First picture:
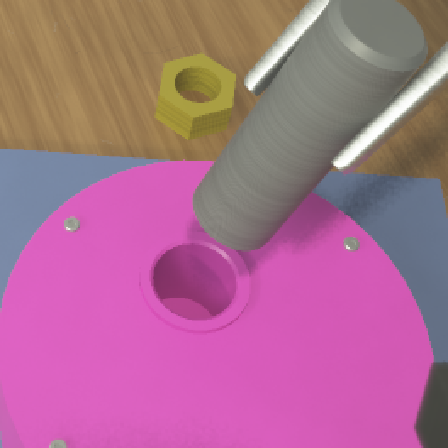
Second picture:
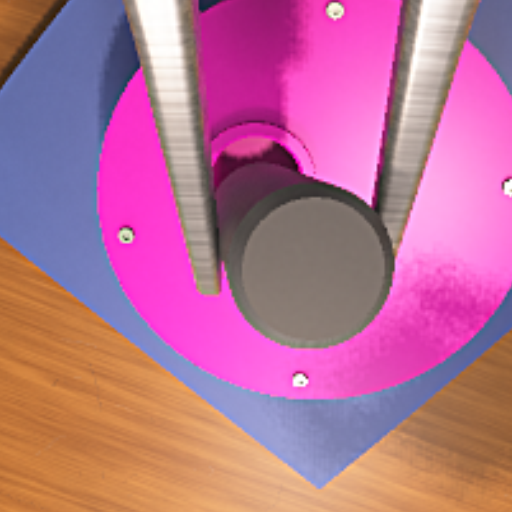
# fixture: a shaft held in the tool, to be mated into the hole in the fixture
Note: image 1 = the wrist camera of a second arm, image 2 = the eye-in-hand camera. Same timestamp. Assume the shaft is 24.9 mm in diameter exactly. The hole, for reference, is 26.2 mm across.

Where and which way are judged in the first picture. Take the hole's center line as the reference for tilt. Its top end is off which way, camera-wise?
Away from the camera.
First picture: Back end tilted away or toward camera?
away
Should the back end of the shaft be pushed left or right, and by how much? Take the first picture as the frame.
Left, 13°
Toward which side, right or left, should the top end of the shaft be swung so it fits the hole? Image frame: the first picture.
left
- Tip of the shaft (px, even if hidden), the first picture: (230, 215)
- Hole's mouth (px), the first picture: (195, 278)
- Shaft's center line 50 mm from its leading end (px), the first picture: (314, 109)
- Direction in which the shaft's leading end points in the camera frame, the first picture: [-0.29, 0.63, 0.72]
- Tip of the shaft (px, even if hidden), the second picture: (261, 213)
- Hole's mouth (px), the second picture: (255, 181)
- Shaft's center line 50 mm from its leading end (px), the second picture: (286, 240)
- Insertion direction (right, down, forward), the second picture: [0.05, -0.49, 0.87]
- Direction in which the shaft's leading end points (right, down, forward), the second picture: [-0.09, -0.28, 0.95]
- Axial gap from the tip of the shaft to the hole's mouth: 38.9 mm
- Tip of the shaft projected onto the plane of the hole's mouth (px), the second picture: (267, 170)
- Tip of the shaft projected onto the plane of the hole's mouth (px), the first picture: (210, 280)
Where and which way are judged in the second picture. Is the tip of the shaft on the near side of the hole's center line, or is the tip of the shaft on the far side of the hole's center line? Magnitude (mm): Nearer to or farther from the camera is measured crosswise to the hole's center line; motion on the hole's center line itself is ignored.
Near side, 3.8 mm
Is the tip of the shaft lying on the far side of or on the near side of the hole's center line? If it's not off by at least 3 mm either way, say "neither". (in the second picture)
Near side
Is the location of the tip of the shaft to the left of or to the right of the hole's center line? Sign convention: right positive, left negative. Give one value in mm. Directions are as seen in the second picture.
2.8
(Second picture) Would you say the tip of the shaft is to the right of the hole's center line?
Yes
